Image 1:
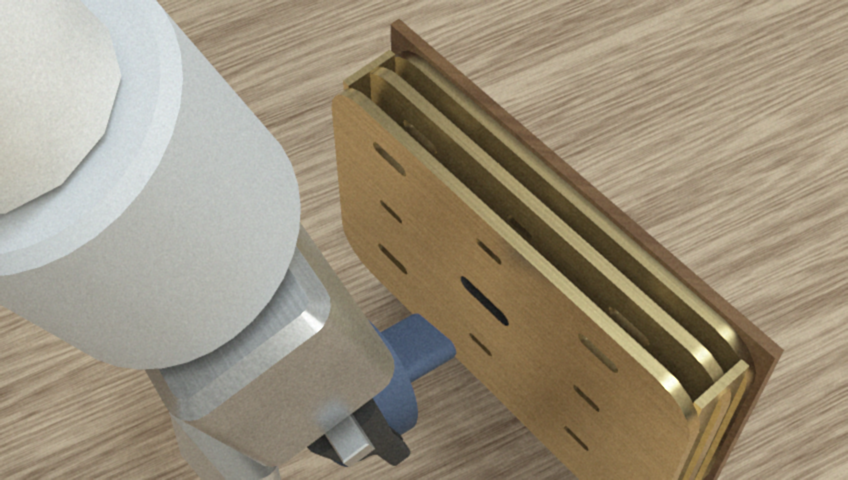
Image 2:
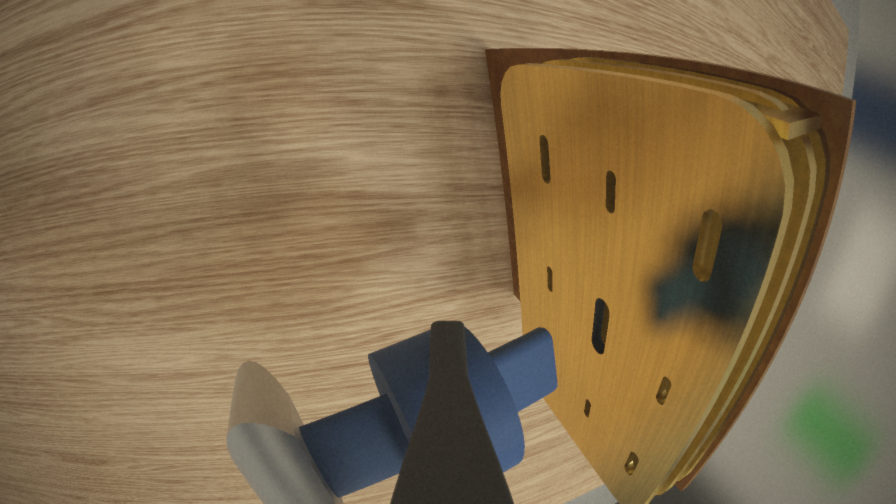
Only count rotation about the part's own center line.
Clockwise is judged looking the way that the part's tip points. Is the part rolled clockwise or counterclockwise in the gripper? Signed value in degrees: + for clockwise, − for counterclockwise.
-17
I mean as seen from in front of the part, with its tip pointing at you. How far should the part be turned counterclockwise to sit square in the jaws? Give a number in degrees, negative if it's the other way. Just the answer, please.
17
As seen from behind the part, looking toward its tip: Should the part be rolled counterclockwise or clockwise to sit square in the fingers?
Clockwise
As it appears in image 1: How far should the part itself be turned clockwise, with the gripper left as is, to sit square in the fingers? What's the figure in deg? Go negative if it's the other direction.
17
